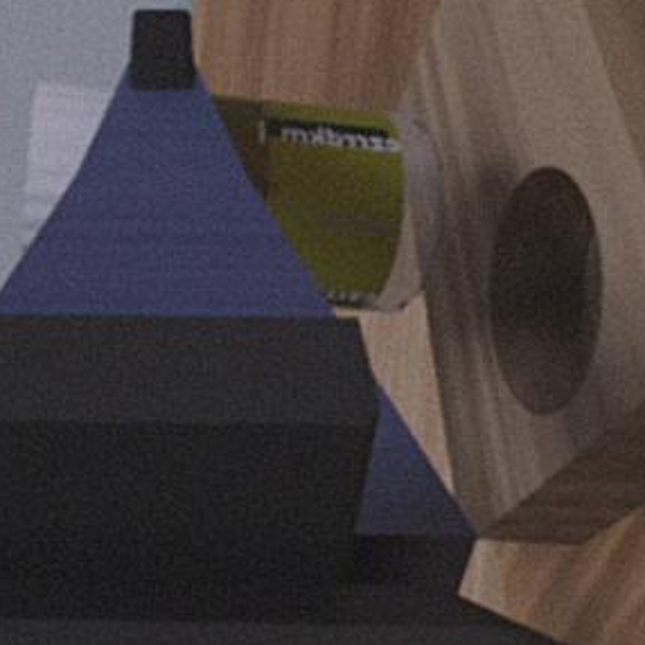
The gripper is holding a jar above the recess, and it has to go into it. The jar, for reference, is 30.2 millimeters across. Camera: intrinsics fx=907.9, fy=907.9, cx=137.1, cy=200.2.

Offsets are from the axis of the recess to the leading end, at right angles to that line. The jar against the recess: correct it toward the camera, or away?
toward the camera
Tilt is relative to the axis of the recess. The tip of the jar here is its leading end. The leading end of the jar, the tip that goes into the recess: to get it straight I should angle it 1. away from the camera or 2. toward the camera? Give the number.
2
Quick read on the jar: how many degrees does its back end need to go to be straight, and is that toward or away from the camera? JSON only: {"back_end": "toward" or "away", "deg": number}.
{"back_end": "away", "deg": 5}
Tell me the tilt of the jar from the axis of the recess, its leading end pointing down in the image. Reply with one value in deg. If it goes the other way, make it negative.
1
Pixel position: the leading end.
(408, 215)
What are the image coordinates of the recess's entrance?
(538, 289)
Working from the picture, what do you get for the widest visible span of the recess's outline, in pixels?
250 px
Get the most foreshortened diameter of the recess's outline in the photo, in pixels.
114 px
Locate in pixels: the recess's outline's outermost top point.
(544, 166)
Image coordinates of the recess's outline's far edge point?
(489, 282)
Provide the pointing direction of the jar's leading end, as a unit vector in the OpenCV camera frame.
[0.99, 0.09, 0.10]
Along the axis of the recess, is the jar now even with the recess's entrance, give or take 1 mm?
No
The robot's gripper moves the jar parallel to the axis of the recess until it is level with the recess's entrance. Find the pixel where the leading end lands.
(517, 222)
